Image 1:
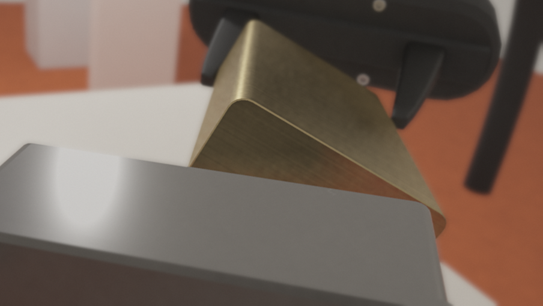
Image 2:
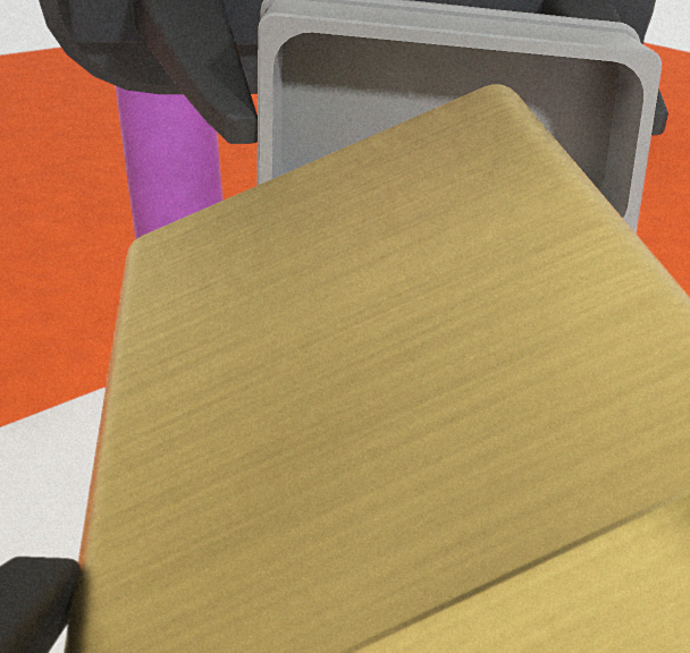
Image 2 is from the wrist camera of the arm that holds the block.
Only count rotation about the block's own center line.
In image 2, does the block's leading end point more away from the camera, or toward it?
Away
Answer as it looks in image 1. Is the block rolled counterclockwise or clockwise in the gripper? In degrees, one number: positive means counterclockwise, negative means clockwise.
-23.9
